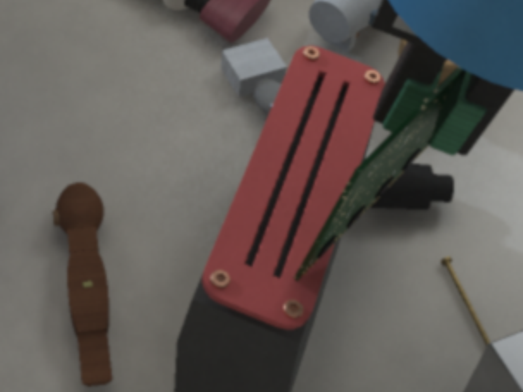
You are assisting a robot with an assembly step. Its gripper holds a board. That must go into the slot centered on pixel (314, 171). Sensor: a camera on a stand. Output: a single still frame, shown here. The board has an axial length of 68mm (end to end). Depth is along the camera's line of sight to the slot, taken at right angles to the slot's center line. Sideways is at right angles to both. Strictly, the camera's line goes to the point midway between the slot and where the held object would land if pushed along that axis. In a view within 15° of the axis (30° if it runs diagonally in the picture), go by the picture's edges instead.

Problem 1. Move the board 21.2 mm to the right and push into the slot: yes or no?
No. That move goes the wrong way. Swing the board's rear end 8° further from the camera, pivoting on its leading end. Roll it 22° anticlockwise, as seen from its rear end. Shift the board 21.2 mm to the left. Then push it straight in.
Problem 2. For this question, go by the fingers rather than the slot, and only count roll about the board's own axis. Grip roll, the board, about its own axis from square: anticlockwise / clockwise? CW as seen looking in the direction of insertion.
clockwise
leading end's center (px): (380, 192)
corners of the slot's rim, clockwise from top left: (343, 82), (349, 85), (281, 274), (274, 271)
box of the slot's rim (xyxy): [274, 82, 349, 274]
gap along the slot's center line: 5.3 mm
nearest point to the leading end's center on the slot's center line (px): (319, 161)
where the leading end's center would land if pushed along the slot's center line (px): (374, 201)
